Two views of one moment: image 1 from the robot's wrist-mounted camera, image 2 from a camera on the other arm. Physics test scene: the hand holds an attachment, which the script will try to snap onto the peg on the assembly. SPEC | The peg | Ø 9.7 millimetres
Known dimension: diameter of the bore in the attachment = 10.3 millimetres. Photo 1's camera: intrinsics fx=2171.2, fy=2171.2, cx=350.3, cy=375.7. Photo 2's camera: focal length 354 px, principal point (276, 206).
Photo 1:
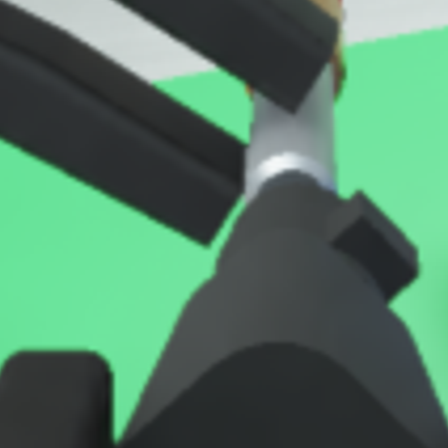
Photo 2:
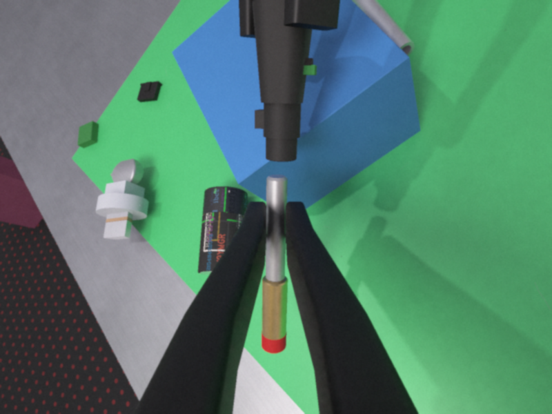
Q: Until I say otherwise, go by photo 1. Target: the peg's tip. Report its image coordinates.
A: (291, 203)
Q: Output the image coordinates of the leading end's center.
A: (298, 250)
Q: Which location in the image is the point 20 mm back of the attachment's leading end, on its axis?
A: (298, 322)
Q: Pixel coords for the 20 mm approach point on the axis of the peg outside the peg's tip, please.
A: (289, 268)
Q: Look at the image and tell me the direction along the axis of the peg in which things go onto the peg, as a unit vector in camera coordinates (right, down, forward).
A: [-0.02, -0.38, 0.93]
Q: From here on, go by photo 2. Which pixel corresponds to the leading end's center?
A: (281, 158)
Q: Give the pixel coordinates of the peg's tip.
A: (277, 176)
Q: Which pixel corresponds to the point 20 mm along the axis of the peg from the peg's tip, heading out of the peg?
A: (278, 132)
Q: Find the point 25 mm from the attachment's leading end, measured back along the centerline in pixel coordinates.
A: (282, 102)
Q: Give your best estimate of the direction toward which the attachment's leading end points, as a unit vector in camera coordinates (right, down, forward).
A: [-0.02, 0.95, 0.31]
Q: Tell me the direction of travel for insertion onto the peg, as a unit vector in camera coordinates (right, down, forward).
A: [-0.02, 0.95, 0.31]
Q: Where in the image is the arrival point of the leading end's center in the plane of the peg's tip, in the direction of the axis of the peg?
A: (280, 175)
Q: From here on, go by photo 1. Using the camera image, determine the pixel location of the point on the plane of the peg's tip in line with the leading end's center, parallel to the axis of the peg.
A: (299, 226)
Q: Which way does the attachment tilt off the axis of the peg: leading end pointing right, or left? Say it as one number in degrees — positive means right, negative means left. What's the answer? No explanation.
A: 0
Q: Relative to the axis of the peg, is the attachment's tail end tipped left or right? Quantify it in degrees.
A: 0°
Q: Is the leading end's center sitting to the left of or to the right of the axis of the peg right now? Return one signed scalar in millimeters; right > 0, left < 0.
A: 1
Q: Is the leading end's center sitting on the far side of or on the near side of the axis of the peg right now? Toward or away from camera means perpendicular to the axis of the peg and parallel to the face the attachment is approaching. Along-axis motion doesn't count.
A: Far side
